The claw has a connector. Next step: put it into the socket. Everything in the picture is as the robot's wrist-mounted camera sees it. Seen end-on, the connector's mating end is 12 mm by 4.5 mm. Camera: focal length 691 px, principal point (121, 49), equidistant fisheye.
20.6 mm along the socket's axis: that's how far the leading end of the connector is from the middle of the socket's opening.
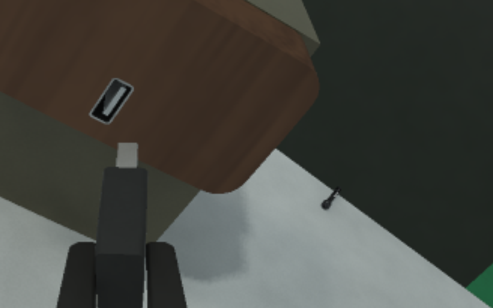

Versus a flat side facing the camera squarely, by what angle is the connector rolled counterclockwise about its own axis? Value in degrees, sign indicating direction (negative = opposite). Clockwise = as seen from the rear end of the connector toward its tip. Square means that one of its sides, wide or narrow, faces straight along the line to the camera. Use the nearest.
+3
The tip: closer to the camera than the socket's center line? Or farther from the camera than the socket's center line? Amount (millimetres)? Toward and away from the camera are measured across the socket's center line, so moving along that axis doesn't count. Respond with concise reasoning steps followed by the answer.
Tip at (127, 162), socket at (111, 101)
Gap along the axis ≈ 20.6 mm
Pushed straight in, it lands at (131, 113)
Its miss has a component of 10.1 px farther from the camera
Scale that way ≈ 3.27 px/mm
Offset = 10.1 / 3.27 = 3.1 mm
=> Farther, 3.1 mm
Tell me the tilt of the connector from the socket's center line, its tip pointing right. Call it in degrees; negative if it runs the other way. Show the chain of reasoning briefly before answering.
Tip at (127, 162)
30 mm back along its center line: (121, 255)
If it were straight, that would be at (121, 255)
The difference has a component of 0.0 px left
At about 5.08 px/mm, that's 0.0 / 5.08 = 0.0 mm
Its rear end leans asin(0.0 / 30) = 0° that way
=> 0
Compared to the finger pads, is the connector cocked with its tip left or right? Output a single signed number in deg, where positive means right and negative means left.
+3
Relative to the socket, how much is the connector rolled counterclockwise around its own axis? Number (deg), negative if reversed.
+30
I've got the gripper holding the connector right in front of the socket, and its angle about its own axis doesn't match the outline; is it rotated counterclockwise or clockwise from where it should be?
It's rotated 30° counterclockwise from where it should be.
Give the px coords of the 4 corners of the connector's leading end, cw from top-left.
(118, 141), (138, 142), (137, 183), (118, 182)
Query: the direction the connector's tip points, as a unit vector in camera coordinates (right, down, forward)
[0.05, -0.48, 0.88]
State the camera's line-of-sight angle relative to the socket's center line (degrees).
33°
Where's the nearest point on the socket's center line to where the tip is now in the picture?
(105, 150)
